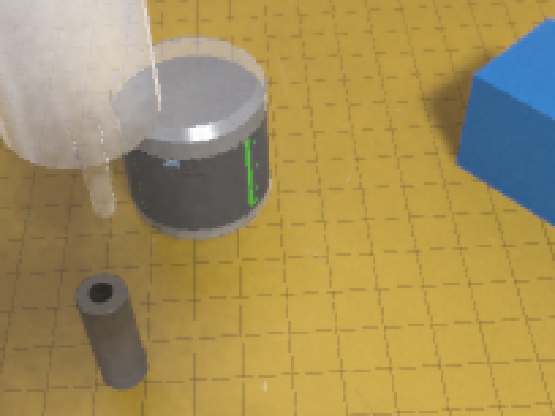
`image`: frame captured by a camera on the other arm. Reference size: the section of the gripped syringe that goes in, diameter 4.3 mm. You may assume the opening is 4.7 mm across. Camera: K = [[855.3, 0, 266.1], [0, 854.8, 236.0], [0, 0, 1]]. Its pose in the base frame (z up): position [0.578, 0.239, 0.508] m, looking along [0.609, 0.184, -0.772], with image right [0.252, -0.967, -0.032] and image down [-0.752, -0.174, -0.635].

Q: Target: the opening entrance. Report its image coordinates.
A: (100, 292)

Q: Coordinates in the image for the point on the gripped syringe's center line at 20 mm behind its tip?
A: (81, 116)

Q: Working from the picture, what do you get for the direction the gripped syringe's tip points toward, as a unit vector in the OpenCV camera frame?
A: [0.02, 0.63, 0.77]

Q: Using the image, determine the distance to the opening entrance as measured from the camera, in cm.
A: 16.3 cm

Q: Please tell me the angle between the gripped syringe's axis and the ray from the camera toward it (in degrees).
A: 43

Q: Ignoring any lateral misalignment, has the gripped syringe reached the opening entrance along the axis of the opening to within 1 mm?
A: no

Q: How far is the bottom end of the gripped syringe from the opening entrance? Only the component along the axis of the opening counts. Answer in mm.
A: 26.9 mm

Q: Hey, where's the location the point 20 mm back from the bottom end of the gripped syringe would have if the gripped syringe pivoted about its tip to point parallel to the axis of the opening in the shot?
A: (80, 115)

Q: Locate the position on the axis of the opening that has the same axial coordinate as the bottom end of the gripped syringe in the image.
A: (70, 195)

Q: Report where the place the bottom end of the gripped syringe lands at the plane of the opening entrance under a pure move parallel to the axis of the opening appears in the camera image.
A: (131, 305)

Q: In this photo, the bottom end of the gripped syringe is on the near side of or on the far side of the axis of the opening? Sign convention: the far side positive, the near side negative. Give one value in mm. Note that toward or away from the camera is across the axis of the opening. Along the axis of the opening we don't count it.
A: -4.9

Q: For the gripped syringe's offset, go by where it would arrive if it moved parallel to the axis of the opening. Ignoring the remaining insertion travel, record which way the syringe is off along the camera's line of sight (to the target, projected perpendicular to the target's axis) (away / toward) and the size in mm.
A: Toward, 4.9 mm

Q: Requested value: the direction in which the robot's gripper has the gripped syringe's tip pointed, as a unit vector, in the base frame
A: [0.00, 0.01, -1.00]

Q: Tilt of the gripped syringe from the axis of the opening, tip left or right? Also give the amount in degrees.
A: 0°

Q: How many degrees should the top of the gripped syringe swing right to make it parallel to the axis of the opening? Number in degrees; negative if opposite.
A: 0

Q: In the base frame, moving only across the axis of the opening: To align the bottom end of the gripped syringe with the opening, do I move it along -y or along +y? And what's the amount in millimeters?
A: 6.7 mm +y

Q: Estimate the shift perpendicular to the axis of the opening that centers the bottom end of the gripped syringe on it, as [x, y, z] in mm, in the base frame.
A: [1.5, 6.7, 0.0]

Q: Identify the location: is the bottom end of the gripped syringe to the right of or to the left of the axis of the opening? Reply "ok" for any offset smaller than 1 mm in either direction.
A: right

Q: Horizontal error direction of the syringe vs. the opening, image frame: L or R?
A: R

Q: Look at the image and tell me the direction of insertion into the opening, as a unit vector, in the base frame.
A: [0.00, 0.00, -1.00]
